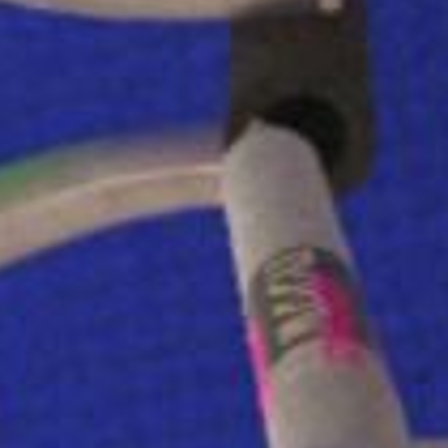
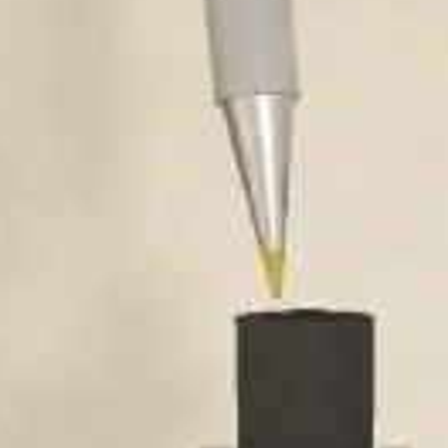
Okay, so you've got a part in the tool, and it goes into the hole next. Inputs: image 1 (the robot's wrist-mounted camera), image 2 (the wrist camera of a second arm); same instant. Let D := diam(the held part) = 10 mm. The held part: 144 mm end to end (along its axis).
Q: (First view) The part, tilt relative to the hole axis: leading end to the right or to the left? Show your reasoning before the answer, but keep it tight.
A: Leading end at [257, 124]
50 mm back along its center line: [290, 252]
If it were straight, that would be at [250, 302]
The difference has a component of 39.0 px to the right
At about 11.07 px/mm, that's 39.0 / 11.07 = 3.5 mm
Its rear end leans asin(3.5 / 50) = 4° that way, so its leading end points to the left
Final answer: Left

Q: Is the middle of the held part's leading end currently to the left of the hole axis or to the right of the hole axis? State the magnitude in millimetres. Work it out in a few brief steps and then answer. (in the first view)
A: Leading end at [257, 124], hole at [300, 139]
Gap along the axis ≈ 2.7 mm
Pushed straight in, it lands at [257, 116]
Its miss has a component of 43.6 px to the left
Scale that way ≈ 9.16 px/mm
Offset = 43.6 / 9.16 = 4.8 mm
Final answer: 4.8 mm left

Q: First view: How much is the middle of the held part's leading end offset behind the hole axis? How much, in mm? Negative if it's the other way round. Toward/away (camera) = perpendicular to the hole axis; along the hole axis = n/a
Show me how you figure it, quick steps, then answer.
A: The first view: leading end at [257, 124], hole at [300, 139]
The second view: leading end at [277, 298], hole at [304, 316]
Let g be the gap along the axis, d the offset away from the first view's camera, and s the offset to the right in the first view
s ≈ -4.8 mm
In the first view it looks -1.7 mm out along the axis: 0.33 g + 0.94 d + 0.02 s = -1.7
In the second view it looks 2.2 mm out along the axis: 0.99 g - 0.01 d + 0.11 s = 2.2
Solving: g = 2.7 mm, d = -2.7 mm
Final answer: -2.7

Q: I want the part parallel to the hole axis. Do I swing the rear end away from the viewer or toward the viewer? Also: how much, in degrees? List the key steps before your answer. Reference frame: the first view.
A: If it were straight, the part would be seen about 19° from end-on
It's seen about 14° from end-on
Its rear end leans 19 - 14 = 5° toward the viewer, so its leading end points away from the viewer
Final answer: 5° away
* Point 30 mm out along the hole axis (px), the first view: [302, 239]
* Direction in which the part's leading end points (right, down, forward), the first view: [-0.08, -0.15, 0.99]
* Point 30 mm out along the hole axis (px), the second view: [302, 59]
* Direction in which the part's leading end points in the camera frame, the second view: [0.09, 0.99, 0.13]
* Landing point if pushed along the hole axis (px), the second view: [277, 320]
